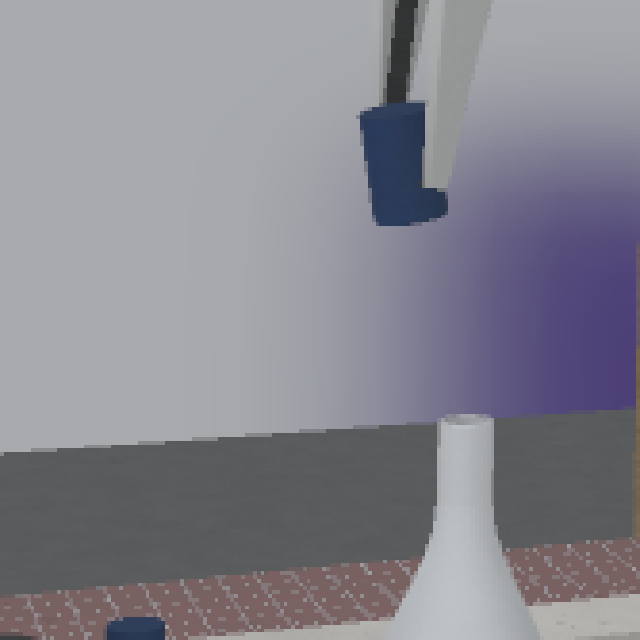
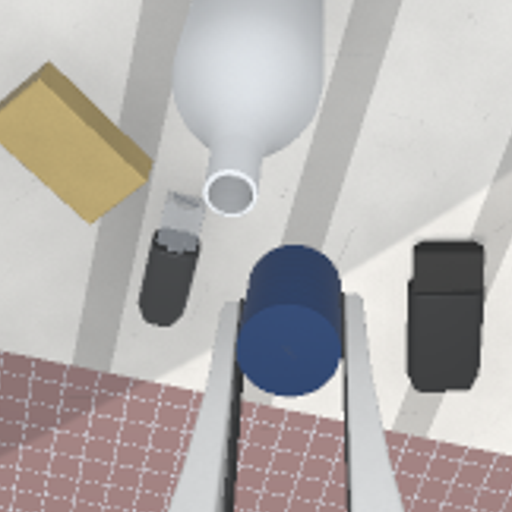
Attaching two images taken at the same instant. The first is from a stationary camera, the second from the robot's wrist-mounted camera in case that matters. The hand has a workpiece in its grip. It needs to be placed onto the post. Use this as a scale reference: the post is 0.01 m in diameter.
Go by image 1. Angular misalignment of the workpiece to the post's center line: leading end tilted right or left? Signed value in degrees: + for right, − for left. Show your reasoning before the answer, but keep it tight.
Leading end at [411, 216]
20 mm back along its center line: [397, 110]
If it were straight, that would be at [413, 108]
The difference has a component of 16.2 px left
At about 5.52 px/mm, that's 16.2 / 5.52 = 2.9 mm
Its back end leans asin(2.9 / 20) = 8° that way, so its leading end points right
Answer: 8

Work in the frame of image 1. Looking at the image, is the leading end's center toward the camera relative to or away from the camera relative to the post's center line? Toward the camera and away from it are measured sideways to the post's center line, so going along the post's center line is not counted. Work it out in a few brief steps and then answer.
Image 1: leading end at [411, 216], post at [466, 419]
Image 2: leading end at [294, 286], post at [230, 194]
Let g be the gap along the axis, d the offset away from image 1's camera, and s the offset to the right in image 1
s ≈ -10.6 mm
In image 1 it looks 36.6 mm out along the axis: 0.98 g + 0.2 d = 36.6
In image 2 it looks 11.6 mm across the axis (right is positive): 0.94 d - 0.34 s = 11.6
Solving: g = 35.6 mm, d = 8.5 mm
Answer: away

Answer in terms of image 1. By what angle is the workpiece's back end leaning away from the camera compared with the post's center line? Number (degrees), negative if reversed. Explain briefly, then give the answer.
If it were straight, the workpiece would be seen about 83° from end-on
It's seen about 77° from end-on
Its back end leans 83 - 77 = 6° toward the camera, so its leading end points away from the camera
Answer: -6
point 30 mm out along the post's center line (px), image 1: [469, 254]
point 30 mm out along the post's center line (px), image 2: [215, 291]
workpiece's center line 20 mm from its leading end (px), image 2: [288, 350]
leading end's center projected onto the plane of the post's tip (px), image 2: [299, 170]
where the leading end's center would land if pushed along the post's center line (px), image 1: [407, 411]

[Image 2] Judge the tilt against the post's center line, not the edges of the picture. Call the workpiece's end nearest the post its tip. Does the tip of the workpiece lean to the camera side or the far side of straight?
It leans to the far side, by 10°.

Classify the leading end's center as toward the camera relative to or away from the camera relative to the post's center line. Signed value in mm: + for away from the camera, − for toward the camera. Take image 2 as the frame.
-6.4

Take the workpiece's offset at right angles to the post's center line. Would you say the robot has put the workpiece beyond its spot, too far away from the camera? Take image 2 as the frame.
No
